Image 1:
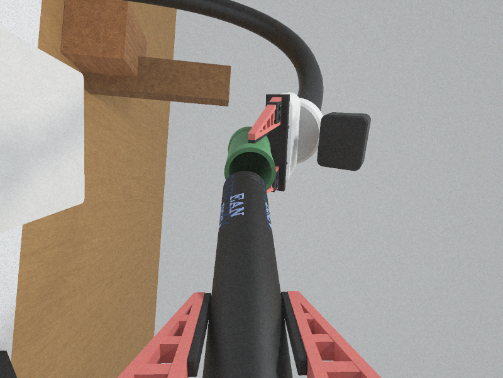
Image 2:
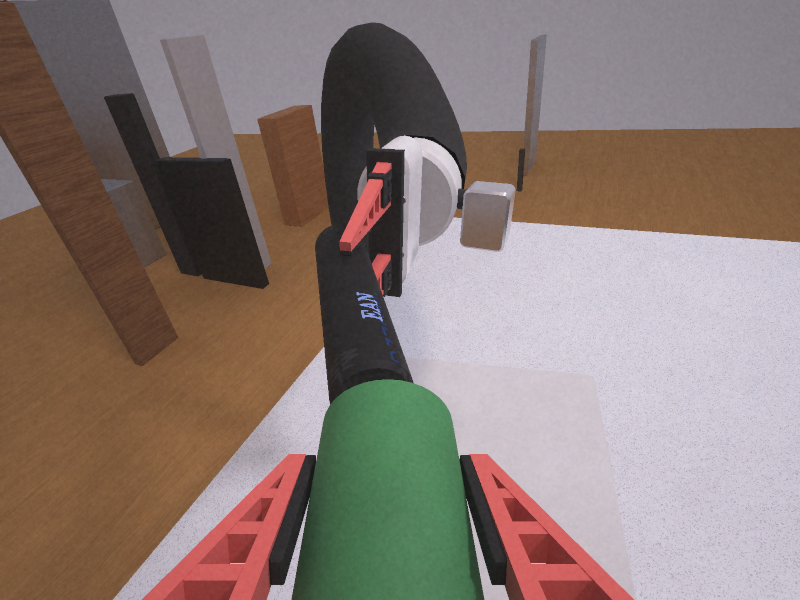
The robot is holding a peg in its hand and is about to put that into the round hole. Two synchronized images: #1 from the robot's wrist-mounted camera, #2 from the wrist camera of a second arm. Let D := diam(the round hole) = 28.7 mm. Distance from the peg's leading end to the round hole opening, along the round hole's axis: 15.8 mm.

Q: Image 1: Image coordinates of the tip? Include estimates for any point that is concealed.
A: (244, 188)

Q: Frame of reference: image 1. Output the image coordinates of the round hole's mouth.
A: (250, 172)

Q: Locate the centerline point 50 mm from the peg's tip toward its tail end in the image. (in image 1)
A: (245, 248)

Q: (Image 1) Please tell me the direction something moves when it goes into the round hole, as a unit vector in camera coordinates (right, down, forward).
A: [0.01, -0.39, 0.92]

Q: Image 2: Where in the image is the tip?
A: (373, 397)

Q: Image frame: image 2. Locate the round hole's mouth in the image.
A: (387, 429)

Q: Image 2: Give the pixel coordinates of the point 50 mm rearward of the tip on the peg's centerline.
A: (354, 311)

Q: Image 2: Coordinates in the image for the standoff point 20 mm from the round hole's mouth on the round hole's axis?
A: (387, 379)

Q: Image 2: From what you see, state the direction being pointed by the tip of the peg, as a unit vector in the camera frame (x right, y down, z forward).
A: [0.18, 0.50, -0.85]

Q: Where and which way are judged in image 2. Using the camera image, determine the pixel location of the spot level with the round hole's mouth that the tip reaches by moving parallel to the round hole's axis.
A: (371, 439)

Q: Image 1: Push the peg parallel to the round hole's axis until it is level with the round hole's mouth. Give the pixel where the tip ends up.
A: (244, 179)

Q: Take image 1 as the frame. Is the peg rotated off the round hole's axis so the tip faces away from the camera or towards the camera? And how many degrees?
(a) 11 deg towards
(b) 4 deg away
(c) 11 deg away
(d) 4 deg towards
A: a

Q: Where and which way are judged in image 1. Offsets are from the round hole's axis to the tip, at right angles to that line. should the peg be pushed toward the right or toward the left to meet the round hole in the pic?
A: toward the right

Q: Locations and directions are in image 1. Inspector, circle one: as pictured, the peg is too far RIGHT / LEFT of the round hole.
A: Left

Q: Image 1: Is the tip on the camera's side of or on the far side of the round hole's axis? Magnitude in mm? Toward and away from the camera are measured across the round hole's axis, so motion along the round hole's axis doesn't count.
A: far side, 4 mm

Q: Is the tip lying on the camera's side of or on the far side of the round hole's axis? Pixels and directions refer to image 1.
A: far side

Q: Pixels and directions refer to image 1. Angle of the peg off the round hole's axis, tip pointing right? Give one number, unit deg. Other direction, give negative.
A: -1

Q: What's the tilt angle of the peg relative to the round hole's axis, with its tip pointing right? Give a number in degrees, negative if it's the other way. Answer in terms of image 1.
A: -1
